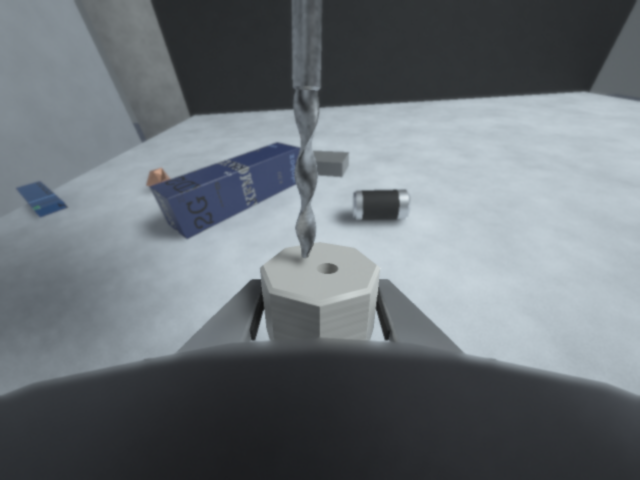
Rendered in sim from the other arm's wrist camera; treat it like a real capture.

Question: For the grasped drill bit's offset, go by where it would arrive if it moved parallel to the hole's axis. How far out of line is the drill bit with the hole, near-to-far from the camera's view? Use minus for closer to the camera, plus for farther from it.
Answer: +4 mm
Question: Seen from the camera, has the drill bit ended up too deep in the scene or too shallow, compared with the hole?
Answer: Too deep
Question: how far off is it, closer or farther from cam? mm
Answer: farther, 4 mm
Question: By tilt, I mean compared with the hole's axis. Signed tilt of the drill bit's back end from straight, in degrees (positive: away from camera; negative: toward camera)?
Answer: -3°
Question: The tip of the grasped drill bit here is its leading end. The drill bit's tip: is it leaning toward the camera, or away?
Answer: away
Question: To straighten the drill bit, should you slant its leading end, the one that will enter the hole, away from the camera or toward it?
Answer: toward
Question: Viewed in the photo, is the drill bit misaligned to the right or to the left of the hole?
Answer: Left
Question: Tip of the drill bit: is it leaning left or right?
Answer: Left.
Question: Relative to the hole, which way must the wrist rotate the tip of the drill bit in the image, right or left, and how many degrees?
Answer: Right, 2 degrees
